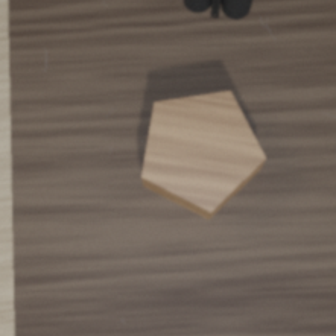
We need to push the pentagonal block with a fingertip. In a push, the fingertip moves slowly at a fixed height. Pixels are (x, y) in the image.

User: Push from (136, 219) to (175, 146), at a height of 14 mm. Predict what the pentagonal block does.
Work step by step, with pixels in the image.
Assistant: In the image, it goes mostly up.
The center of mass is at (200, 153).
The push's line passes left of the center of mass.
Pushing up, left of the center of mass, turns it clockwise.
Answer: It slides, and turns clockwise by about 20° (seen from above).
